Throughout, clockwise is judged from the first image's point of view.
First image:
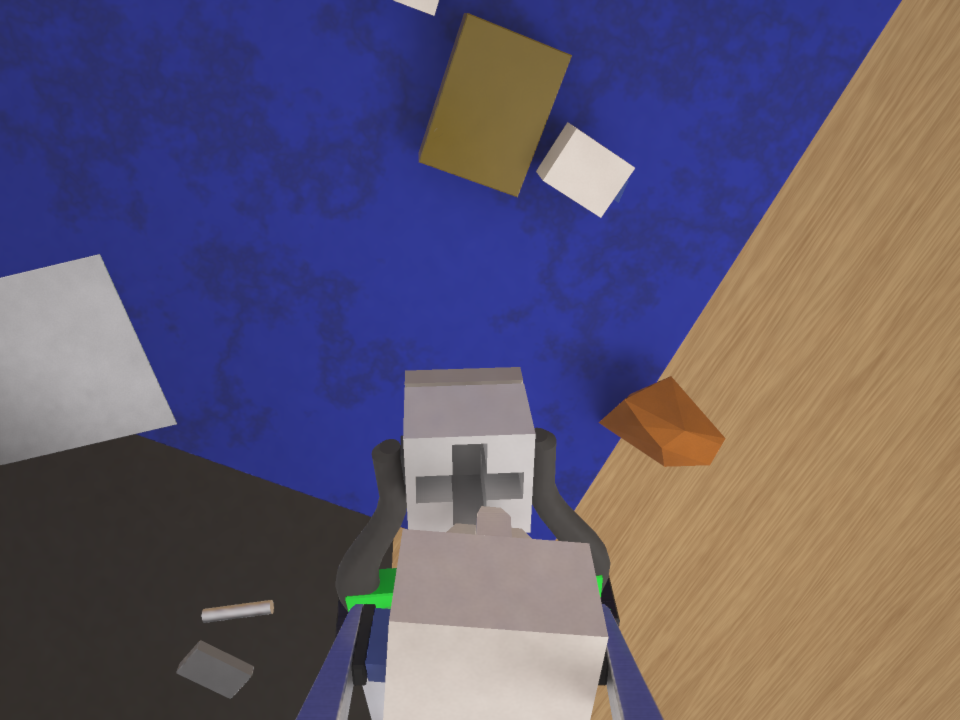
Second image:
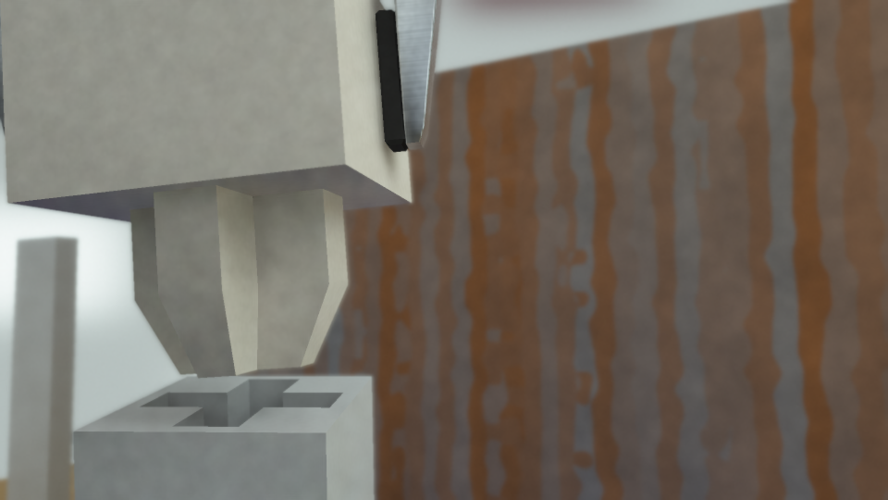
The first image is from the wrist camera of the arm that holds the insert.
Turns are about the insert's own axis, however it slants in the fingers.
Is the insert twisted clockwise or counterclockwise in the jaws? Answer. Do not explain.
Clockwise
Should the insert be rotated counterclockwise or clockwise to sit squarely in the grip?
Counterclockwise
